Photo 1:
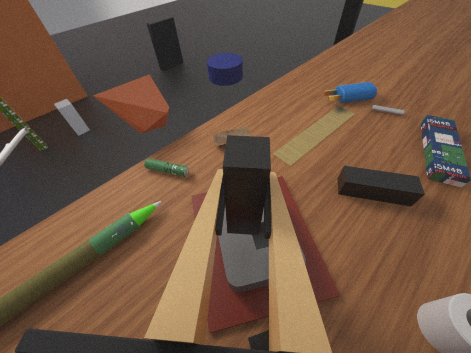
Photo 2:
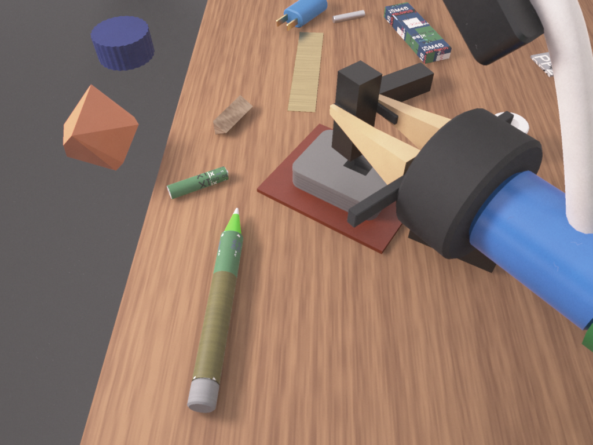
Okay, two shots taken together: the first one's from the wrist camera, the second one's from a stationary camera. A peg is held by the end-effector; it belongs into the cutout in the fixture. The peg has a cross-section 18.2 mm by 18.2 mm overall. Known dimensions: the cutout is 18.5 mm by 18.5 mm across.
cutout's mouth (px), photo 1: (265, 233)
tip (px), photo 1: (243, 220)
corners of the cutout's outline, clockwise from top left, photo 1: (249, 225), (273, 219), (282, 243), (256, 249)
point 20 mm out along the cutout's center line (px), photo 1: (267, 220)
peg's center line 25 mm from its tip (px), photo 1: (245, 196)
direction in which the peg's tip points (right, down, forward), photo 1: [0.00, 0.64, 0.77]
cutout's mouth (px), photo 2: (360, 163)
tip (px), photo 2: (350, 148)
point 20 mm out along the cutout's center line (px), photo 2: (363, 142)
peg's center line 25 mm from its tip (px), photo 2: (354, 118)
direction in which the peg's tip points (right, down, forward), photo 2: [-0.01, 0.65, 0.76]
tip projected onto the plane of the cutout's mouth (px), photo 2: (348, 174)
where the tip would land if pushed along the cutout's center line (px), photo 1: (244, 237)
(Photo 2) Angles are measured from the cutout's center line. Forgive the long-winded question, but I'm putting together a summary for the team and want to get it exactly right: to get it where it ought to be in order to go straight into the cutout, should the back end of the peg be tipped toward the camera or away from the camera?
Toward
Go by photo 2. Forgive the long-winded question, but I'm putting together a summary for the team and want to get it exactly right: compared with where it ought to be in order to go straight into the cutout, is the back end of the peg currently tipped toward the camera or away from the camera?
Away
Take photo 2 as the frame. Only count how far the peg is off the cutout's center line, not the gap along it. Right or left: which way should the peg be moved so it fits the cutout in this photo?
right
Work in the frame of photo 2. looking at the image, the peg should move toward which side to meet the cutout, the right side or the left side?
the right side
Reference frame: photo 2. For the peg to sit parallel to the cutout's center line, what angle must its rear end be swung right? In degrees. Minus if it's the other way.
-1
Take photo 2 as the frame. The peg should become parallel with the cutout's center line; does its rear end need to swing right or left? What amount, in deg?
1° left
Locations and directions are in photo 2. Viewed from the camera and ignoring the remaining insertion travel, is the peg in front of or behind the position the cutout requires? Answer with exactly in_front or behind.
in_front
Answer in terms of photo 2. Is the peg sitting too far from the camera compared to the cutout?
No
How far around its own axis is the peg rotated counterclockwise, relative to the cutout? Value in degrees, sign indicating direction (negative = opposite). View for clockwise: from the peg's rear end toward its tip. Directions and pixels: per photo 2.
-17
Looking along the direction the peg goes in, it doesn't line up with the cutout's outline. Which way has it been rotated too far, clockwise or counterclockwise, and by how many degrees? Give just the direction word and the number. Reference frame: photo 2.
clockwise 17
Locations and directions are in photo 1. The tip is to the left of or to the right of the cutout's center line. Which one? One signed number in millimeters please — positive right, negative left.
-14.5
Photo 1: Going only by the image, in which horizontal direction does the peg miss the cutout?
Leftward
